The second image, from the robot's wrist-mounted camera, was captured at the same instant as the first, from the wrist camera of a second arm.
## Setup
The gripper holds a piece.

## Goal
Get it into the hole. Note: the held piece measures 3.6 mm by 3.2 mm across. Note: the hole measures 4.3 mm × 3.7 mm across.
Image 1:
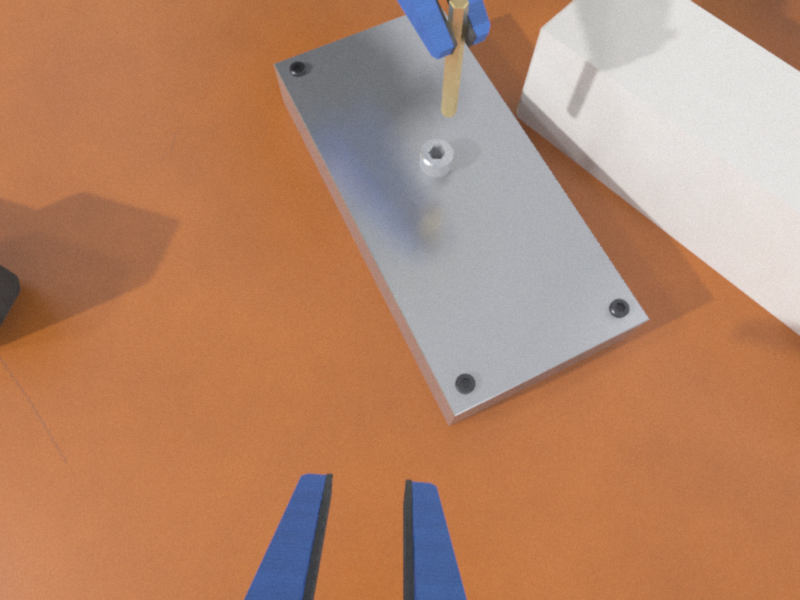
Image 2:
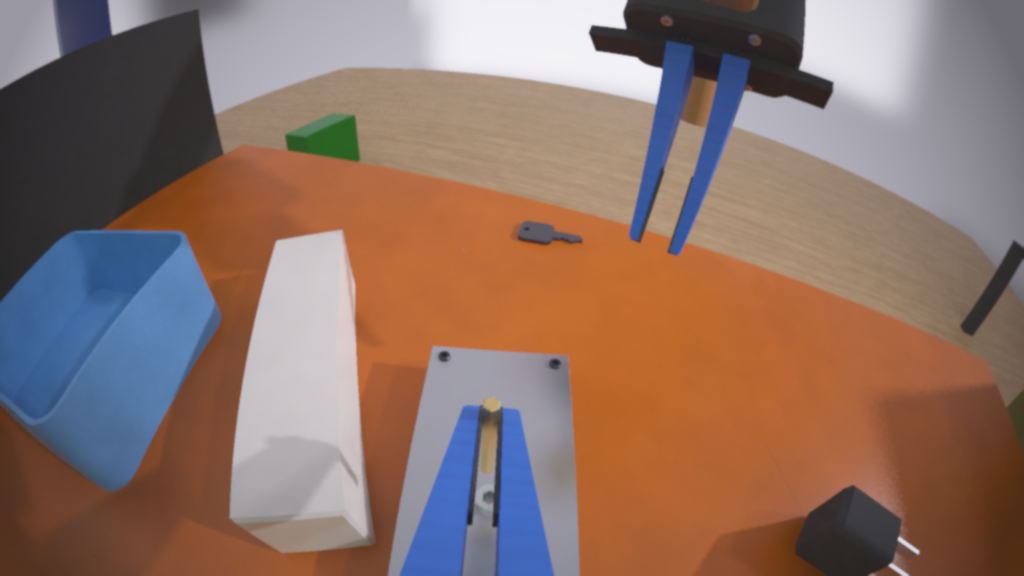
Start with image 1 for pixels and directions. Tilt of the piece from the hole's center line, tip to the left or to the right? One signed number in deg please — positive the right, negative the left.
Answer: 1

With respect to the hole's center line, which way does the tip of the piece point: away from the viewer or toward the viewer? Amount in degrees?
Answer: away, 1°

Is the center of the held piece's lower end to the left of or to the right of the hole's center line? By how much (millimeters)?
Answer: right, 1.7 mm

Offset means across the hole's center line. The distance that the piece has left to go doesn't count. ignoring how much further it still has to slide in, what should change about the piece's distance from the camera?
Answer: make it farther

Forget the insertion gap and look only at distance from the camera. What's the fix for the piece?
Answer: Move it away from the camera.

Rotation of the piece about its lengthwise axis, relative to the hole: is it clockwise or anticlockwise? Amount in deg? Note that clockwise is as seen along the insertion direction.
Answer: 0°
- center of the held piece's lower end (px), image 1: [448, 112]
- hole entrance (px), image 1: [437, 151]
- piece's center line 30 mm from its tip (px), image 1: [458, 7]
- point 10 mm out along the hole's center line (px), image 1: [439, 127]
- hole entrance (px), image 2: [489, 496]
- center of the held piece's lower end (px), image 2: [486, 468]
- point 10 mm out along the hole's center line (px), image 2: [489, 484]
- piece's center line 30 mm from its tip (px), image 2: [491, 407]
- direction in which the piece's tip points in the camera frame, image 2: [-0.08, 0.76, 0.65]
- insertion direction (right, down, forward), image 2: [-0.06, 0.76, 0.64]
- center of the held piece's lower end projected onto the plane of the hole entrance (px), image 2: [486, 491]
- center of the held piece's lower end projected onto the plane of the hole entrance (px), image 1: [443, 154]

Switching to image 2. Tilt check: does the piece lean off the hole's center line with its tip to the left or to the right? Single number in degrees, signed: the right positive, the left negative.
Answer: -1

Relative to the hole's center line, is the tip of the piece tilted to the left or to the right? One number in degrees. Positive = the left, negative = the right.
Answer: 1
